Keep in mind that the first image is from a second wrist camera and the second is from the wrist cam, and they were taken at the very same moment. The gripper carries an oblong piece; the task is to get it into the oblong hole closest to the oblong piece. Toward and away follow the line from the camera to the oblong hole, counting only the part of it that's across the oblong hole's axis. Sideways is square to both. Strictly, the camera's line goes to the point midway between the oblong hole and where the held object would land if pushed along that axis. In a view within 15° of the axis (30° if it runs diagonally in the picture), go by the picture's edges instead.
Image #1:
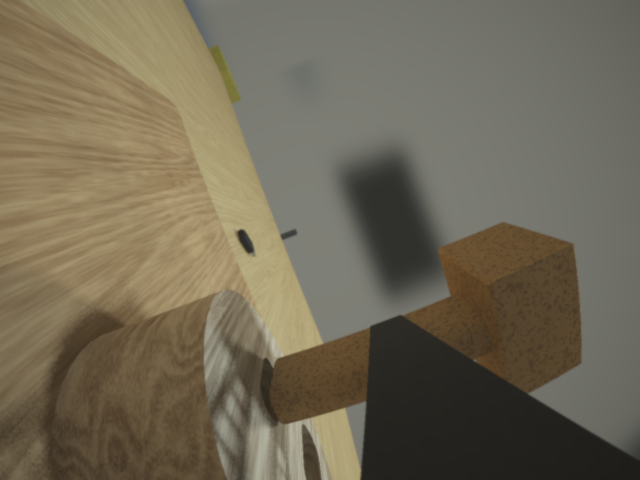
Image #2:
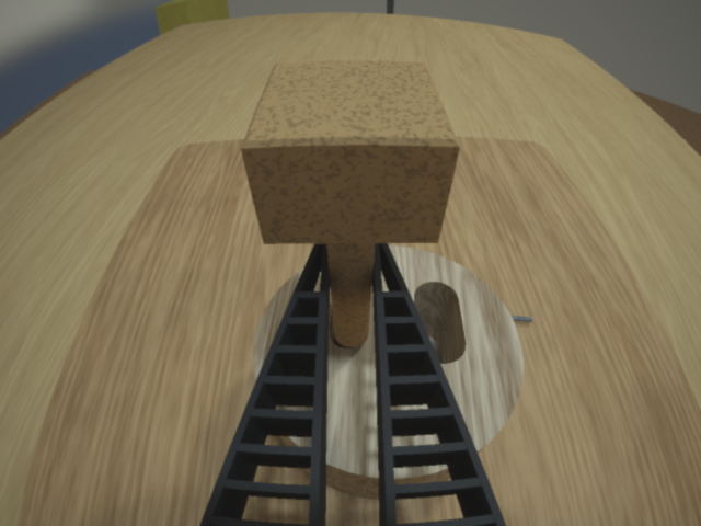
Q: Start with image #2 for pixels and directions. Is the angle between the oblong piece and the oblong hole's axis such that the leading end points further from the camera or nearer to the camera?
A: Further
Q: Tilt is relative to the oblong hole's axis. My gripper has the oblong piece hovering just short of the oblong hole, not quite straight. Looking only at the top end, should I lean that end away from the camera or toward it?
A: Away from the camera.
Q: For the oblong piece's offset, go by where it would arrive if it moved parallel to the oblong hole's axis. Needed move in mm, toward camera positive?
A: -1.0 mm
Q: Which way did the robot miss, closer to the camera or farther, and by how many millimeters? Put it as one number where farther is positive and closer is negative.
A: -1.0 mm
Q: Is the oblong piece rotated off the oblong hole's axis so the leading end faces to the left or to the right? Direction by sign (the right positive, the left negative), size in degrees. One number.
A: 0
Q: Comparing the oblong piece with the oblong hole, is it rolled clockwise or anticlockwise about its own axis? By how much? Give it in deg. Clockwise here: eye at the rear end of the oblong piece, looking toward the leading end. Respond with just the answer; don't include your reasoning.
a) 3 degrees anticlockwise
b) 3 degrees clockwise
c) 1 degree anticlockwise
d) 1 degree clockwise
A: a
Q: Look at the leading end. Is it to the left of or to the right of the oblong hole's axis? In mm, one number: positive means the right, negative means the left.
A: 1.2
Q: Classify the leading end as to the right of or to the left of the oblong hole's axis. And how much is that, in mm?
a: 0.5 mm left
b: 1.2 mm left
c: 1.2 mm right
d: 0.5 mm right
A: c
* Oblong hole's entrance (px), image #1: (270, 387)
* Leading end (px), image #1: (279, 389)
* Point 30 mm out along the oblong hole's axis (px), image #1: (360, 355)
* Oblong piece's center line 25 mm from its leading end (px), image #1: (355, 366)
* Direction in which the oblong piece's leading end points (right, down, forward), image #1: [-0.94, 0.35, 0.06]
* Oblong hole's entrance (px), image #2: (348, 317)
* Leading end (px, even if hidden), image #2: (351, 315)
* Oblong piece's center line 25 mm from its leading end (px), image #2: (351, 277)
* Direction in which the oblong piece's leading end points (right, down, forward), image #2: [0.01, 0.63, 0.78]
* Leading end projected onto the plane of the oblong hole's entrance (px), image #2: (351, 319)
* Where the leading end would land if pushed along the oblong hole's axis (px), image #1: (272, 392)
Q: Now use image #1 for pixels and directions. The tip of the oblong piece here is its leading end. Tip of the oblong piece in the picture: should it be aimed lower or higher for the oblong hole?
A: lower
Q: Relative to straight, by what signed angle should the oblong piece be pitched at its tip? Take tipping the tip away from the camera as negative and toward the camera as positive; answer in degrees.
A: +5°
